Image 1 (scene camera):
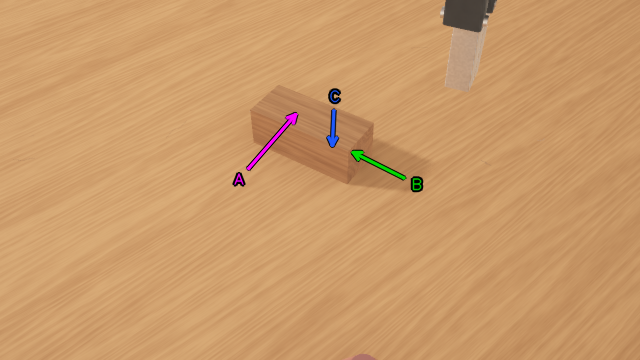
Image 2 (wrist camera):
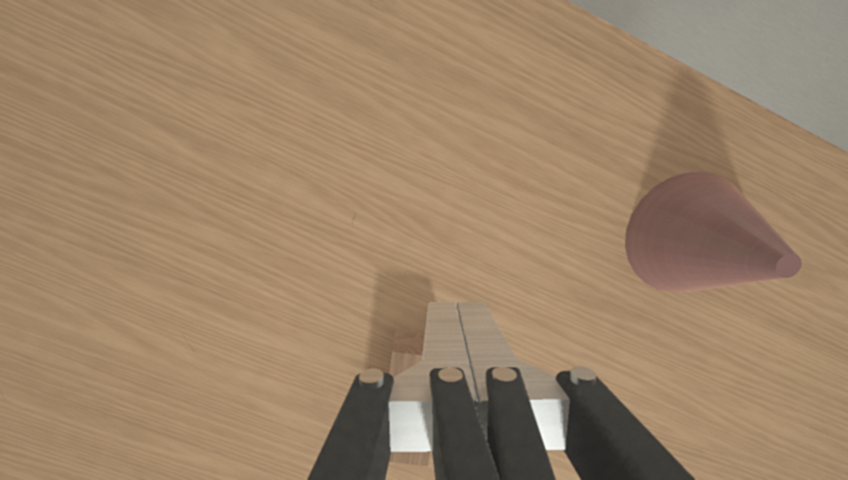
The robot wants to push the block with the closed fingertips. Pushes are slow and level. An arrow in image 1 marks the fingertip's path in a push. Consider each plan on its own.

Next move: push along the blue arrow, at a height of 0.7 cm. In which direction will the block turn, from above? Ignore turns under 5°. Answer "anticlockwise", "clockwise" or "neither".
clockwise

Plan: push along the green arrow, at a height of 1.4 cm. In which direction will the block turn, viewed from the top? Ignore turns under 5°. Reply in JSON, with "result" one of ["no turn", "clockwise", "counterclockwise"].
{"result": "no turn"}
